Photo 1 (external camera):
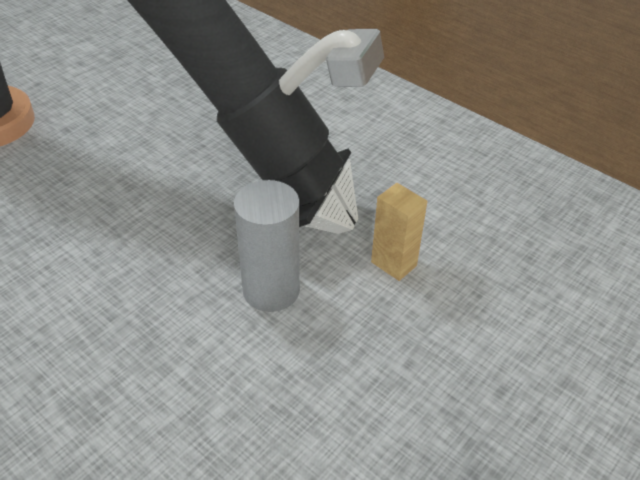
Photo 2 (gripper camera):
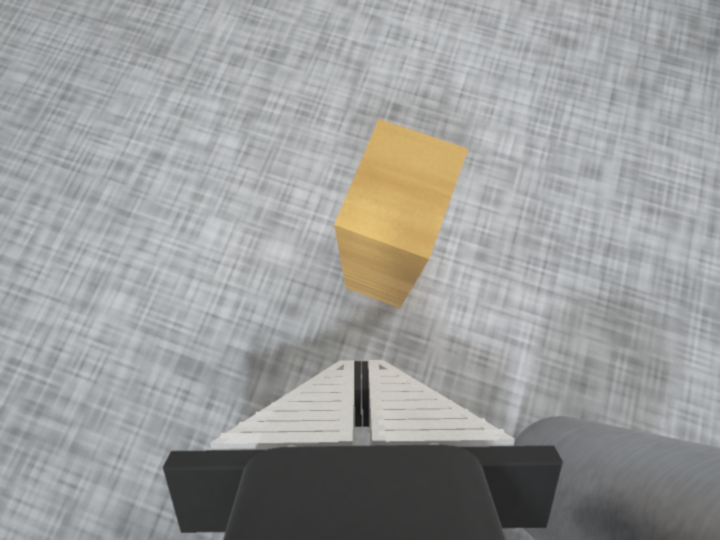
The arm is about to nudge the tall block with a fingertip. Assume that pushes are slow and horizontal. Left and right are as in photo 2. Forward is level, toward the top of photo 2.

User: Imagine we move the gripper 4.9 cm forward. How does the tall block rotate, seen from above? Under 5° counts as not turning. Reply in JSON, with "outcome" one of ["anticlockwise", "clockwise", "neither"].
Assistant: {"outcome": "clockwise"}
